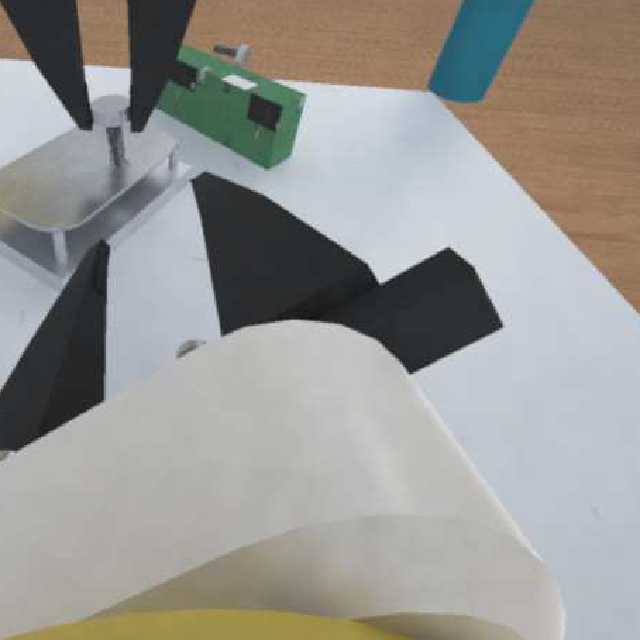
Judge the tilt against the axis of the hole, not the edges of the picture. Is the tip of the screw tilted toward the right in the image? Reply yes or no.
yes
